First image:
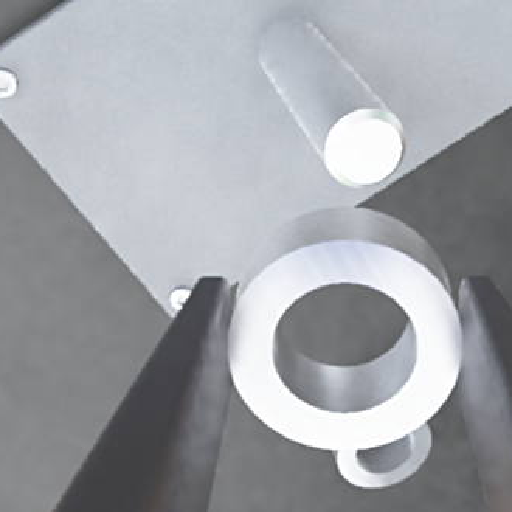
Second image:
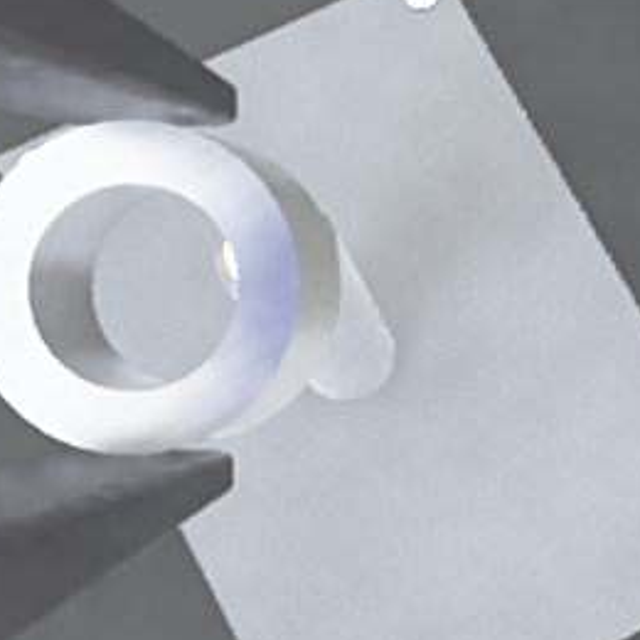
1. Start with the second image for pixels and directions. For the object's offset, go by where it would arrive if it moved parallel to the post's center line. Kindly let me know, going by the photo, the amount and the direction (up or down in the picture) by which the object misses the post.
Down, 16.7 mm
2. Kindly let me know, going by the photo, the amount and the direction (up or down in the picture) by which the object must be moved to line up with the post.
Up, 16.7 mm
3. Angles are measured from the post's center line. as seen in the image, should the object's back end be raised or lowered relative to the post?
it should be raised.
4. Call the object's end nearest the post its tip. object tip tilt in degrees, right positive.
7
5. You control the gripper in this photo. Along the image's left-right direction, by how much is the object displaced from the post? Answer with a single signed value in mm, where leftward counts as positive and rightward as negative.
-2.3 mm
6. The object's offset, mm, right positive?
2.3 mm
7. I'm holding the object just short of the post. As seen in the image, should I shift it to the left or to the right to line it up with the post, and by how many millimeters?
To the left, 2.3 mm
